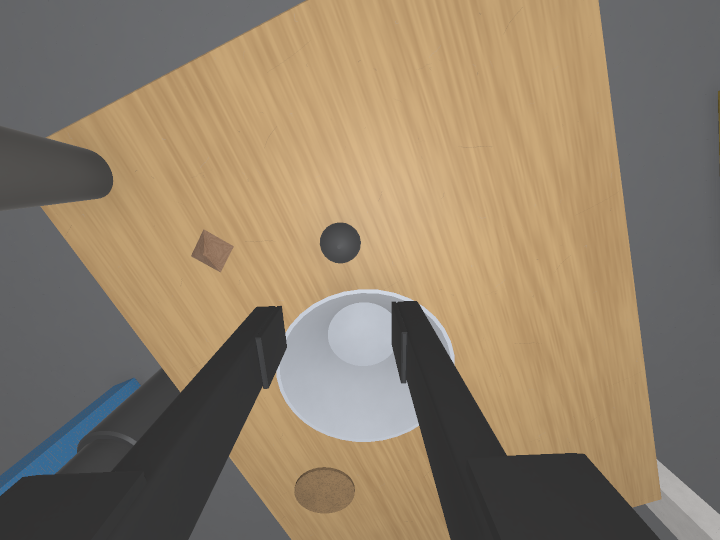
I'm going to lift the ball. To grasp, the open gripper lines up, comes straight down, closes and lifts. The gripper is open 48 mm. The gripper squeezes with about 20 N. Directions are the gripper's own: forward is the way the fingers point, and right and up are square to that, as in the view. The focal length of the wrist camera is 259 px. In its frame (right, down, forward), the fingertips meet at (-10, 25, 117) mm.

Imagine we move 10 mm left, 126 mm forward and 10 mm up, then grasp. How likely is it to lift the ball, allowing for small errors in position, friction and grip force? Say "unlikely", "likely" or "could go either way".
unlikely

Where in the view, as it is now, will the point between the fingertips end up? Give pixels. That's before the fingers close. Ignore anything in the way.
(335, 248)

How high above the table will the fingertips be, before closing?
45 mm

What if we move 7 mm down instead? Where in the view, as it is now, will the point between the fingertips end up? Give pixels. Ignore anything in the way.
(338, 337)

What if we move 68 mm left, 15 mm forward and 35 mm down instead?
(218, 373)
